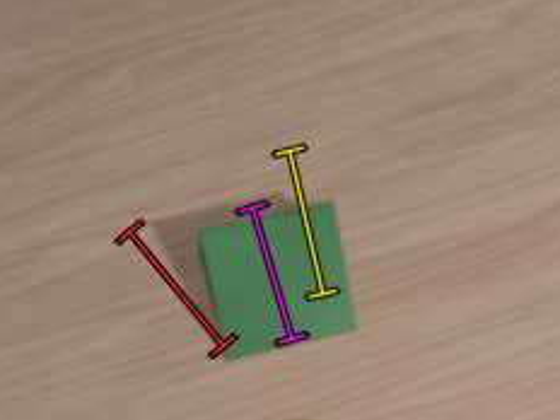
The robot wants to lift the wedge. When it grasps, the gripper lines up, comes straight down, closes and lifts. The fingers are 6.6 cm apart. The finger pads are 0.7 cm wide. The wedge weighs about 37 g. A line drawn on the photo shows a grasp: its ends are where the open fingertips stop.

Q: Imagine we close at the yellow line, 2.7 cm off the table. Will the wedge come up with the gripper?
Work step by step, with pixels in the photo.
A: Open fingertips: (289, 151) and (322, 293)
Way in: clear.
Between the pads: nothing. They close 0.5 cm short of it.
Answer: No
